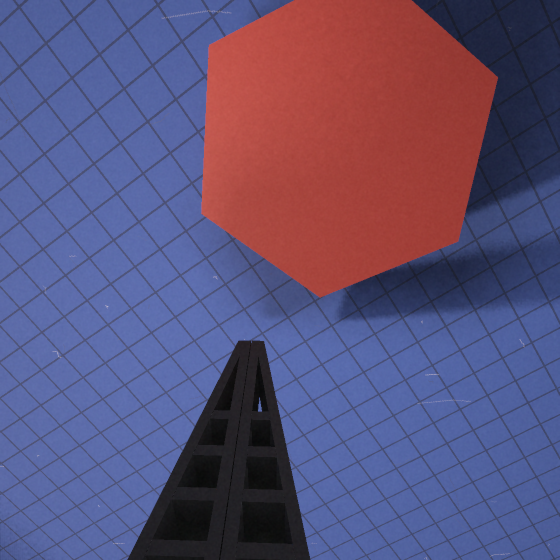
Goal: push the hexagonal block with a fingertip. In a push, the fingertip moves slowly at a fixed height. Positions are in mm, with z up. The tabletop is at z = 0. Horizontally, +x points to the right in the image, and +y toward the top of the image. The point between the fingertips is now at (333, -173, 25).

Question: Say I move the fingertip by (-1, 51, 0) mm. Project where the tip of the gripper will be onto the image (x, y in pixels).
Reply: (242, 183)

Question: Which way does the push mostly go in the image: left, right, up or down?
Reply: up

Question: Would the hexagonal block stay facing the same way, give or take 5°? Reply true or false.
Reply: false

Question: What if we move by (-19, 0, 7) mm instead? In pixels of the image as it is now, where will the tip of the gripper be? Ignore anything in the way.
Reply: (181, 372)

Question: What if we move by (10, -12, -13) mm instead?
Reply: (286, 375)

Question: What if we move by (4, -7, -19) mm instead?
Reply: (270, 351)

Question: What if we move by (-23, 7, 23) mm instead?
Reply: (145, 381)

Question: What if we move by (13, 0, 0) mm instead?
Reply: (296, 361)
